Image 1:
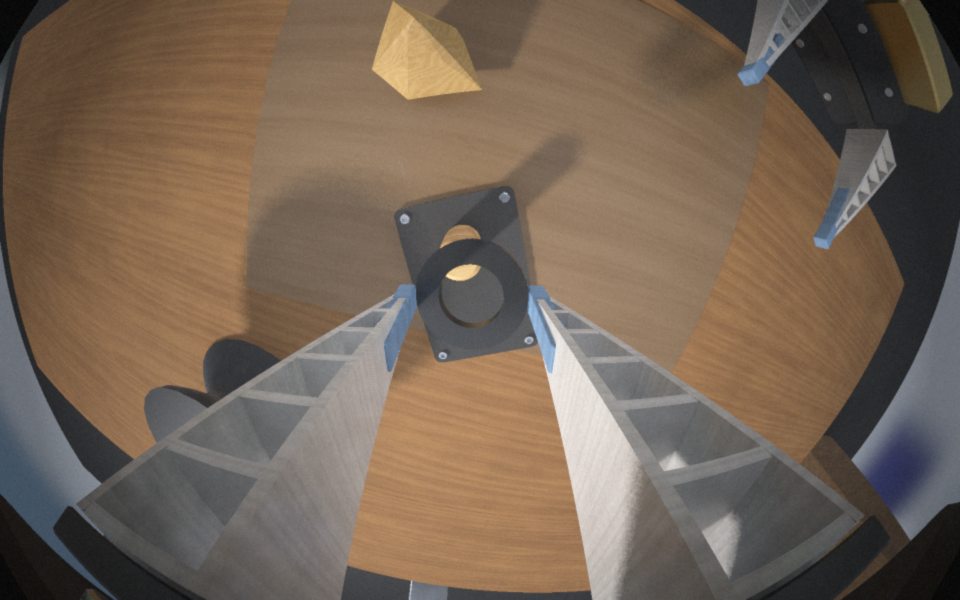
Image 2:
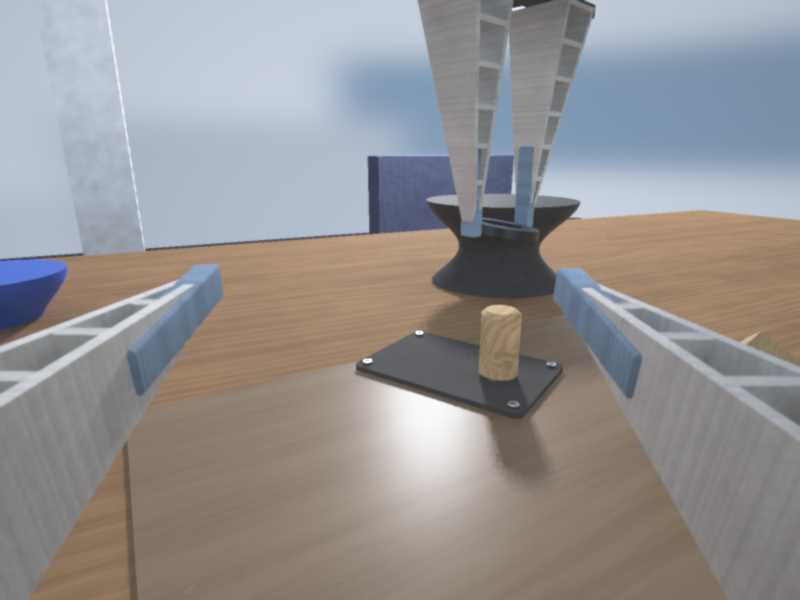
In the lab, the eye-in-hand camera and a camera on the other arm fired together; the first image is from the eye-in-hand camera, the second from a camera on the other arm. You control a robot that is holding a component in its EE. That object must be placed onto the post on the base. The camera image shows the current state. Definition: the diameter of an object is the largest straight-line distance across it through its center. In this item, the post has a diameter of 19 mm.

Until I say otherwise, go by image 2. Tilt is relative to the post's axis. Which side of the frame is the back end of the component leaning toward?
Right

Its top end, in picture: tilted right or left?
right

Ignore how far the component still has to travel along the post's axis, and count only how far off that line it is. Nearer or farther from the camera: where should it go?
farther

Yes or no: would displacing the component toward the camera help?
No

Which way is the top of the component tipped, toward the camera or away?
away

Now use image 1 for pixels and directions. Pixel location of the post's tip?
[459, 260]

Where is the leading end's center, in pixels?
[472, 293]

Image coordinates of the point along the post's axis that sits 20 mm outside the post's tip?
[456, 275]

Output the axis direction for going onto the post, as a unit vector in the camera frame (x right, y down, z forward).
[-0.01, -0.41, 0.91]

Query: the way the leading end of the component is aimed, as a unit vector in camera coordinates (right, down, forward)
[0.11, -0.30, 0.95]

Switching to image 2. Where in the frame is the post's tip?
[501, 309]

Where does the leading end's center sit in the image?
[498, 233]

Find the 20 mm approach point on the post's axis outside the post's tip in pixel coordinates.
[504, 268]

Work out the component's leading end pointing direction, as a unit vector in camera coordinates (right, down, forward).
[-0.15, 0.95, 0.28]

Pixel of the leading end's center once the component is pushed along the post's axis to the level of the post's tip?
[494, 312]

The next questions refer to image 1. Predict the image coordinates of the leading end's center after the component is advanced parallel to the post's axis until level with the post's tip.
[473, 260]
